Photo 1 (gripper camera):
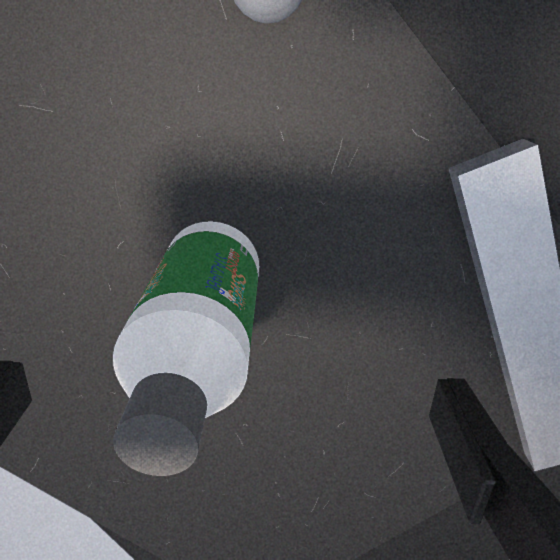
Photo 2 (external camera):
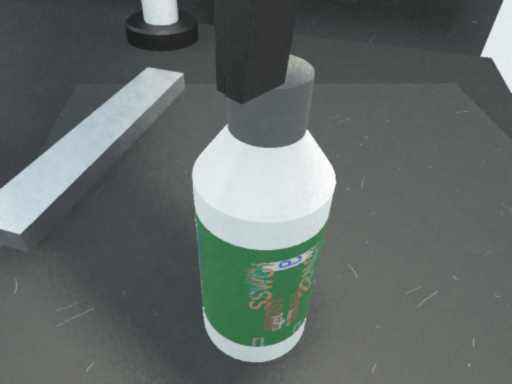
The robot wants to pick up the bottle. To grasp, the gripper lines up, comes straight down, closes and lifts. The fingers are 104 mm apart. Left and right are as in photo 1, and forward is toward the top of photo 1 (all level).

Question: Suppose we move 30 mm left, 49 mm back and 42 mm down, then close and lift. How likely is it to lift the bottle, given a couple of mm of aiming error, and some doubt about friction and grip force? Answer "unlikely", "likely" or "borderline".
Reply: borderline

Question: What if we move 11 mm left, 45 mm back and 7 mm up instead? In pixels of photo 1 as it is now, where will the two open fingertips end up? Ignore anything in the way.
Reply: (17, 521) and (378, 534)
